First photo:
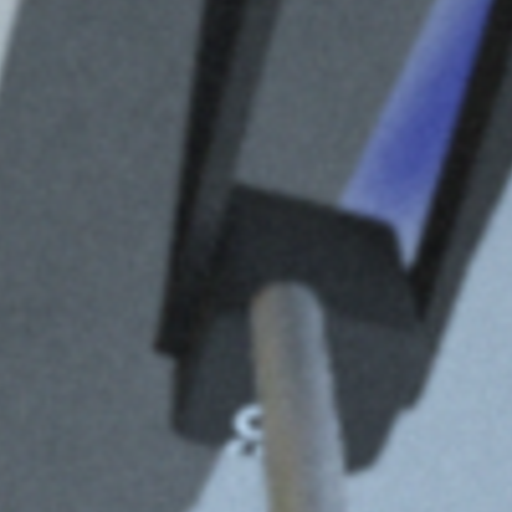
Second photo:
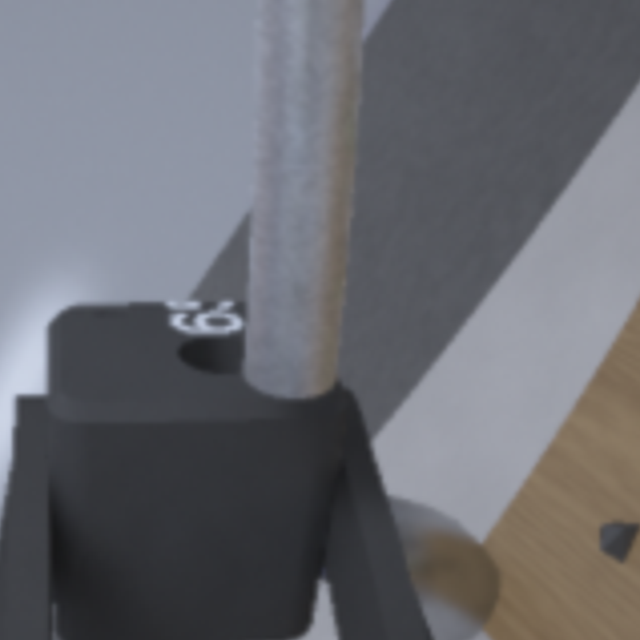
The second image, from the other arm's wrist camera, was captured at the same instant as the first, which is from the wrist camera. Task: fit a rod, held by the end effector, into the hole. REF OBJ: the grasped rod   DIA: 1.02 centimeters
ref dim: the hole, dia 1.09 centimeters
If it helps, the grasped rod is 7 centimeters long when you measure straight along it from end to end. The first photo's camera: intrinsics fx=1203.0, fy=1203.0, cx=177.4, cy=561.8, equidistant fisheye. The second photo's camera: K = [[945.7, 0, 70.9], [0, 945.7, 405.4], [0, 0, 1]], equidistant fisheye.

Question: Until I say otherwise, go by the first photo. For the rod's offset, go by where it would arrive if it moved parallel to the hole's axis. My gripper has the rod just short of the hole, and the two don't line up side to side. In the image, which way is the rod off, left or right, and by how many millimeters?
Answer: Right, 1 mm
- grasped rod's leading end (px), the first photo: (284, 311)
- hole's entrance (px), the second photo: (220, 354)
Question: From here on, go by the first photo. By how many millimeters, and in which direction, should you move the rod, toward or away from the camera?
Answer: 18 mm away from the camera
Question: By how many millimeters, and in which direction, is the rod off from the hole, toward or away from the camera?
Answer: 18 mm toward the camera
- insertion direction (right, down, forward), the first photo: [0.03, -0.72, 0.69]
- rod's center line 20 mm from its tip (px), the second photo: (302, 201)
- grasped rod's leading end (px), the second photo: (289, 374)
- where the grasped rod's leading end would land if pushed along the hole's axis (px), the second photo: (284, 422)
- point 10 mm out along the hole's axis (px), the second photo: (224, 282)
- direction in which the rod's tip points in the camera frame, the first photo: [0.00, -0.72, 0.70]
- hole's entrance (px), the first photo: (280, 380)
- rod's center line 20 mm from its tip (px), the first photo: (294, 393)
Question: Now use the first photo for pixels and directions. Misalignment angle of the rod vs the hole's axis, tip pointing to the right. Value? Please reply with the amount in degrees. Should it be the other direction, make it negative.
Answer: -1
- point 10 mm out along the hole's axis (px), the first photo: (283, 419)
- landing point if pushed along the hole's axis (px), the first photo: (283, 289)
